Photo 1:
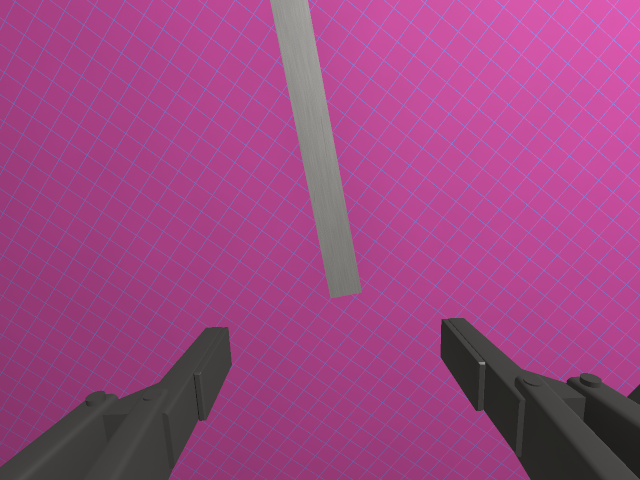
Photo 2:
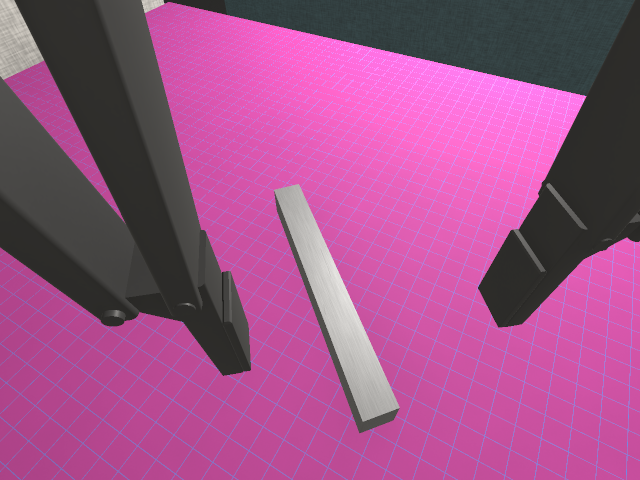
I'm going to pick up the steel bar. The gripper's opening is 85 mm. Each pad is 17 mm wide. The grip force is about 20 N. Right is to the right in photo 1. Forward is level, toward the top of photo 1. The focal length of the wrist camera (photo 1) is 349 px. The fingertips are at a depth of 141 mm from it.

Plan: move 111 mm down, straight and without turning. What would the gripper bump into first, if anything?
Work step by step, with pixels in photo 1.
Path of the gripper's tip: (335, 342) to (328, 268)
Height above the table: 105 mm to -7 mm
After 106 mm, a finger hits the table at (264, 262).
Answer: The table
